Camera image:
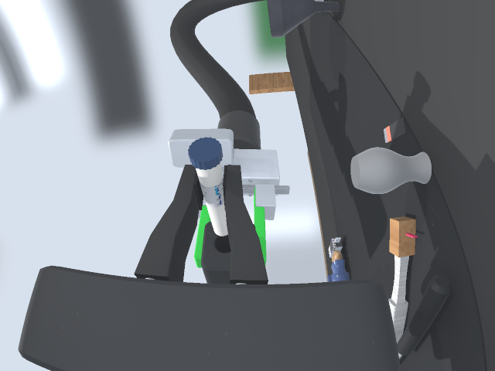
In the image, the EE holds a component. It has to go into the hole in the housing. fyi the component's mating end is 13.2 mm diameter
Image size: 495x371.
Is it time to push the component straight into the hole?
No. Tilt the component's rear end 3° right and 6° away from the camera, pivoting on its tip. Shift the component 5.8 mm towards the camera. Then guide it straight in.
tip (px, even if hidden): (222, 228)
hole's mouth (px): (225, 242)
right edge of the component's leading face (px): (230, 227)
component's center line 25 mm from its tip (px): (218, 212)
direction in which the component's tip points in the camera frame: [0.02, 0.57, 0.82]
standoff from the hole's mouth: 11.7 mm
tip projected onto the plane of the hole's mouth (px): (223, 236)
